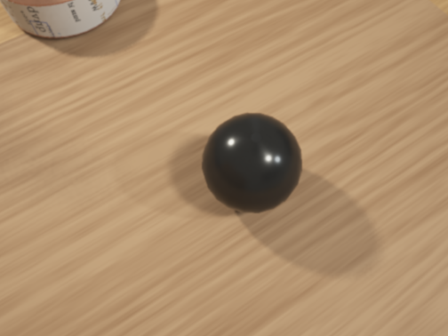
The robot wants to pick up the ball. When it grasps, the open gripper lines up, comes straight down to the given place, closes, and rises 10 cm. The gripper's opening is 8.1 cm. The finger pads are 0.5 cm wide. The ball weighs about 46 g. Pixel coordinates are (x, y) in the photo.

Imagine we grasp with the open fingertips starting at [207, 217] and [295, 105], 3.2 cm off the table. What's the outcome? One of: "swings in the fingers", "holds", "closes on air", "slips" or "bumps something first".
holds
